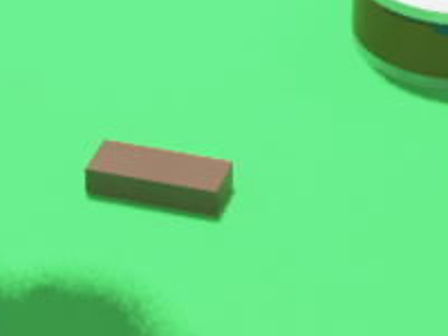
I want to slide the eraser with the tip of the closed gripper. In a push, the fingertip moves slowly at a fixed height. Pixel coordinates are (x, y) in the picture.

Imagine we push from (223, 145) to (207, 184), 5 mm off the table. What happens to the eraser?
It slides, and turns clockwise by about 30° (seen from above).
